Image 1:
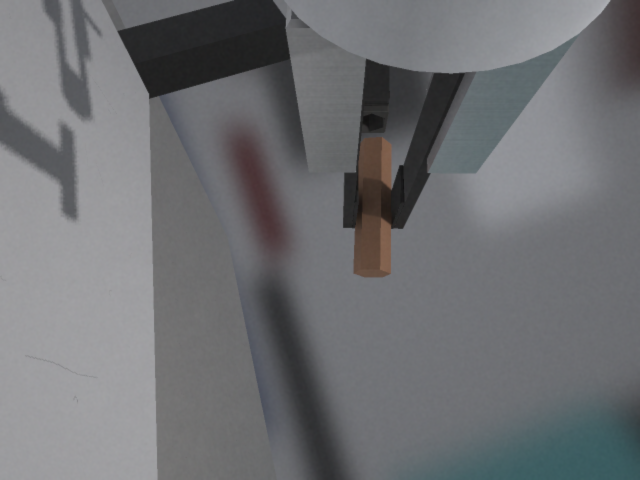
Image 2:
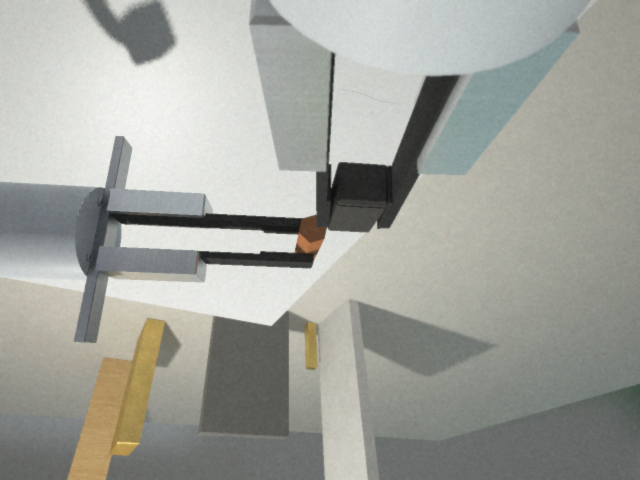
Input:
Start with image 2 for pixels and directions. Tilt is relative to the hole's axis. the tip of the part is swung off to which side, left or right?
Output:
right
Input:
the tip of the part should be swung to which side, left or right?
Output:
left
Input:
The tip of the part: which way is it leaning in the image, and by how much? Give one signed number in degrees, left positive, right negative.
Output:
-2°
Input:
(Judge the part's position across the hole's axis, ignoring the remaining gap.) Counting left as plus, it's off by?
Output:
14.9 mm
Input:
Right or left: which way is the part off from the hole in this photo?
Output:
It's off to the left.
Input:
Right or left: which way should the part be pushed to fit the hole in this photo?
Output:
It should be pushed to the right.
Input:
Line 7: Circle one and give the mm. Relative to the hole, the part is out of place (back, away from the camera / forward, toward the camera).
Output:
Forward, toward the camera, 5.3 mm
